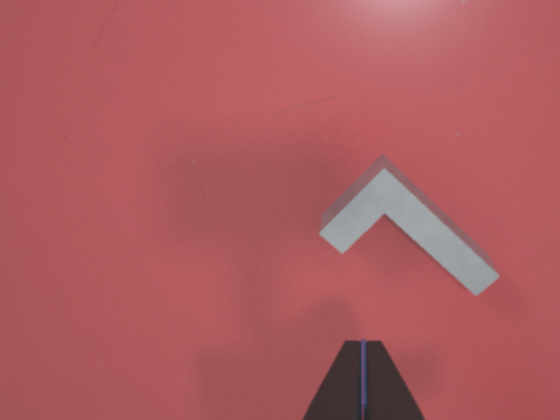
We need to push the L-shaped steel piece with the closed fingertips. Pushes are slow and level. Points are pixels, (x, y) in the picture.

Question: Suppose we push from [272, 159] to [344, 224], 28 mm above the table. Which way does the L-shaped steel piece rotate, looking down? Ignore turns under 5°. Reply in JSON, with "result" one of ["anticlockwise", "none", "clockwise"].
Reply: {"result": "anticlockwise"}
